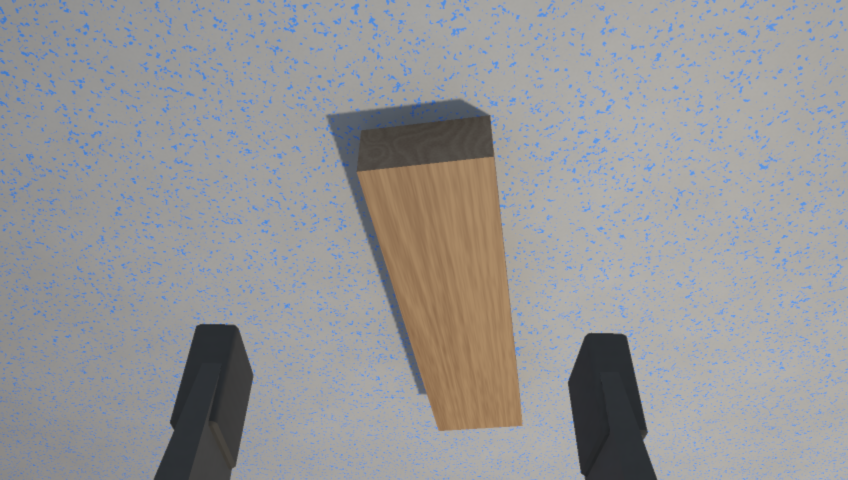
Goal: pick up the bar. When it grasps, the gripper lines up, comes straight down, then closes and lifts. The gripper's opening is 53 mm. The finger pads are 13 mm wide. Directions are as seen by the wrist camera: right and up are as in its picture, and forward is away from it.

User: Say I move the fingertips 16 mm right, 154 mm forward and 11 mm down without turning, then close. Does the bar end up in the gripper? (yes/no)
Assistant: yes

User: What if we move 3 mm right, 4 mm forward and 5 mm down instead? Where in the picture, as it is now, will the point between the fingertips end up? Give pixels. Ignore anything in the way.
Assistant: (428, 382)

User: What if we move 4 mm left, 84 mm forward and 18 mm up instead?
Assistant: (402, 243)

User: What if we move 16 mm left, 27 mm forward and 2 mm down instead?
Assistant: (332, 343)

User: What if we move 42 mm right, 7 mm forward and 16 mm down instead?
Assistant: (656, 440)
